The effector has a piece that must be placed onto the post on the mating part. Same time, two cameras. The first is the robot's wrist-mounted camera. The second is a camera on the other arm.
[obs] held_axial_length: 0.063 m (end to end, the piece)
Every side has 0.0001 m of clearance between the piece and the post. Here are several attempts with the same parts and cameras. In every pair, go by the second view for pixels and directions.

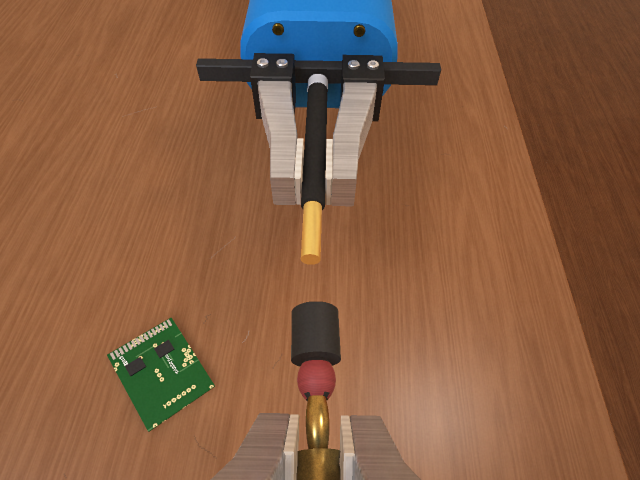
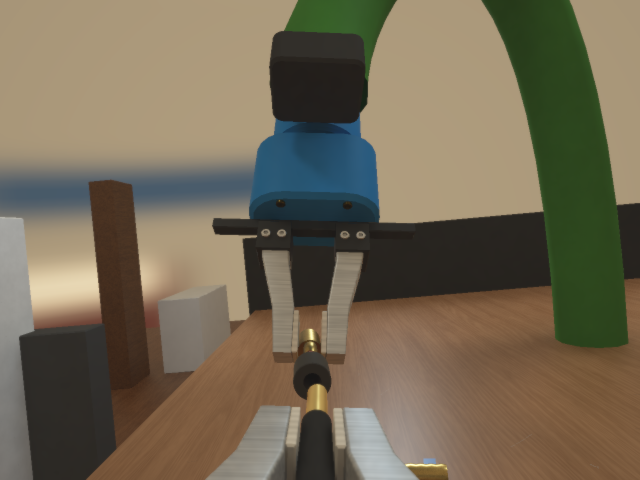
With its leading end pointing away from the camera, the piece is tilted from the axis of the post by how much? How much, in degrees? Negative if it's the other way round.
0
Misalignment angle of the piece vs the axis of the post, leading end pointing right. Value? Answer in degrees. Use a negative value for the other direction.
+3
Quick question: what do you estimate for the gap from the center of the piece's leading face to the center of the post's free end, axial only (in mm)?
16.9 mm

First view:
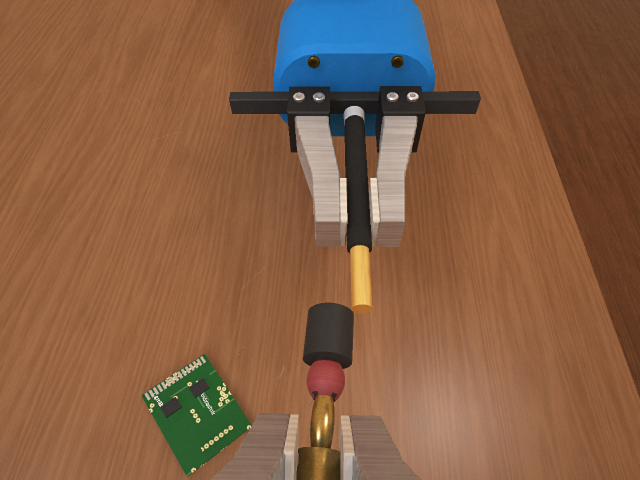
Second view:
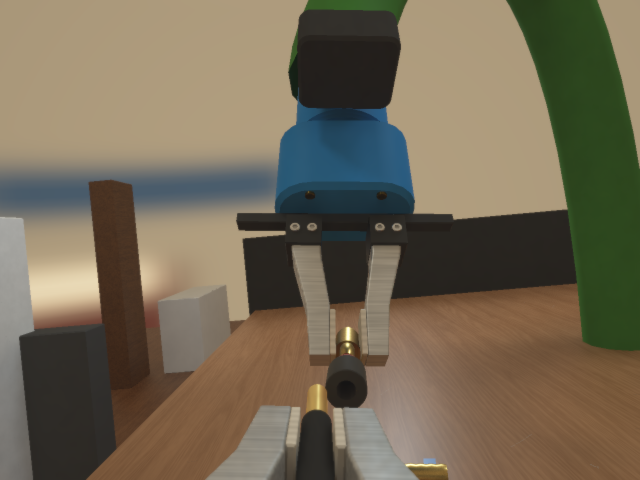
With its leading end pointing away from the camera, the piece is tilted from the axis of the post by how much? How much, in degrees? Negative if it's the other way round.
+1
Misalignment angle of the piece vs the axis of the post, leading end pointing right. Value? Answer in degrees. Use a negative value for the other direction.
-4
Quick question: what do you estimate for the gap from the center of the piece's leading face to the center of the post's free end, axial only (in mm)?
1.9 mm

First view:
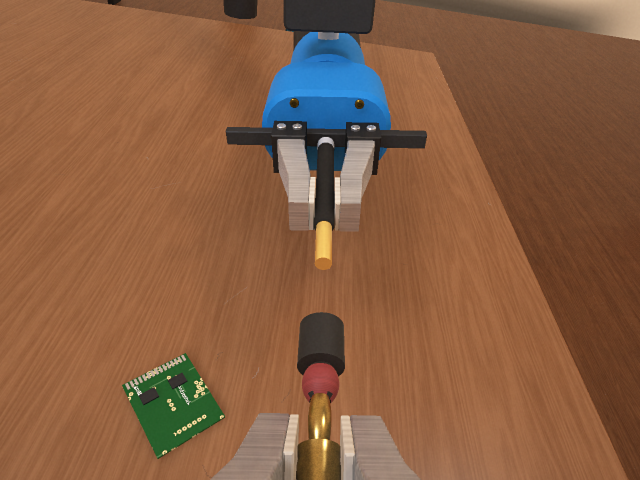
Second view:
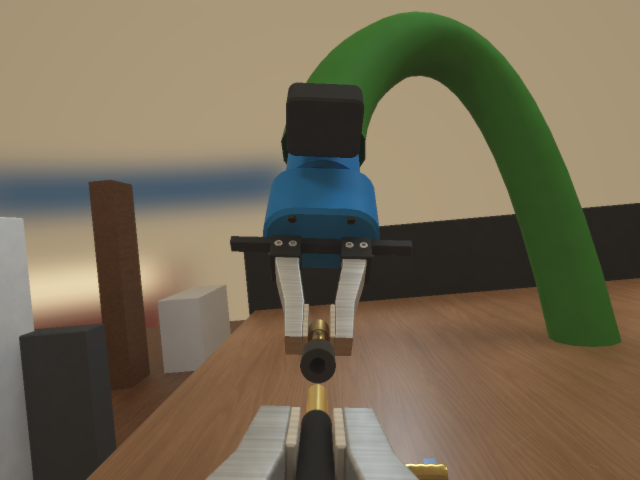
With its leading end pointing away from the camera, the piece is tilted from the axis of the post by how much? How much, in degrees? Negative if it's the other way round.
0
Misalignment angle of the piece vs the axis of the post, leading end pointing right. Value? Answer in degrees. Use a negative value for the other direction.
0
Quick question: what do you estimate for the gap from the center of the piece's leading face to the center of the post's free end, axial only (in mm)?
28.7 mm

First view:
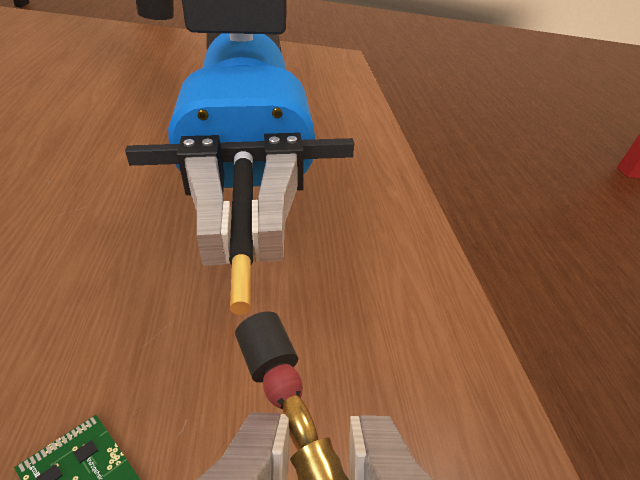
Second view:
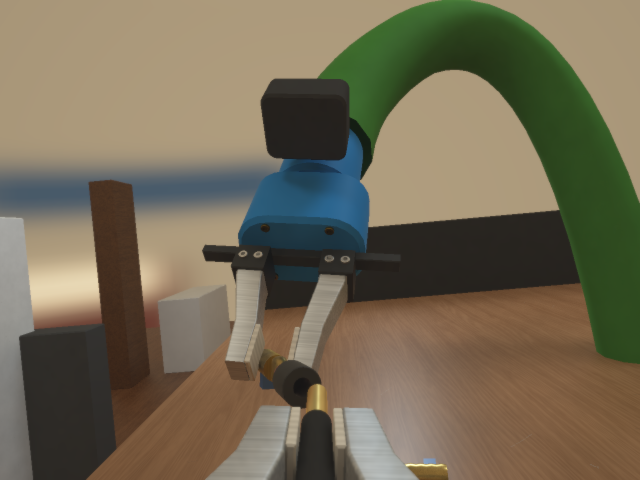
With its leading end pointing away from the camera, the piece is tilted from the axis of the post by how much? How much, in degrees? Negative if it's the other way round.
-10
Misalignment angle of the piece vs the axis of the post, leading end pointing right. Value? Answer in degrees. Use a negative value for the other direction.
+19
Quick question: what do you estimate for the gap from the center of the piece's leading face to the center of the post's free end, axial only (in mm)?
6.8 mm

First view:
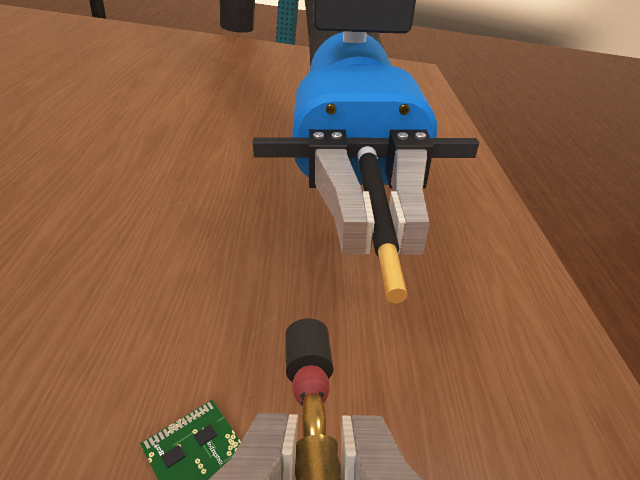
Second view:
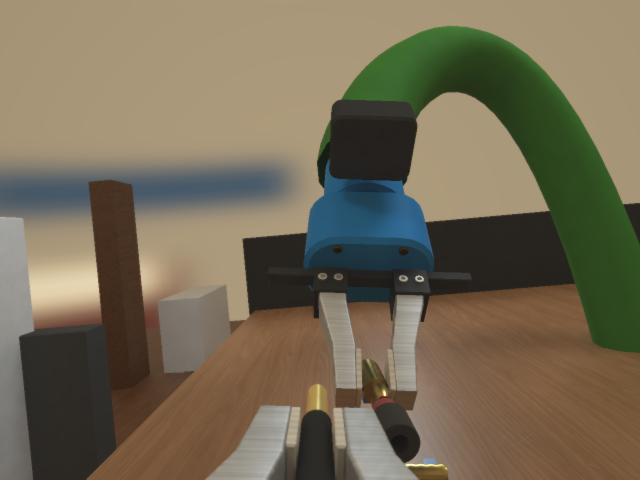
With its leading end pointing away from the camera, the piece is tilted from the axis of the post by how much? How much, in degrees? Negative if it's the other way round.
+5
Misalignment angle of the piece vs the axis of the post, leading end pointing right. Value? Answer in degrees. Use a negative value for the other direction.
+3
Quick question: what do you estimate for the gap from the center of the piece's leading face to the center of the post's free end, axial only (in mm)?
0.8 mm
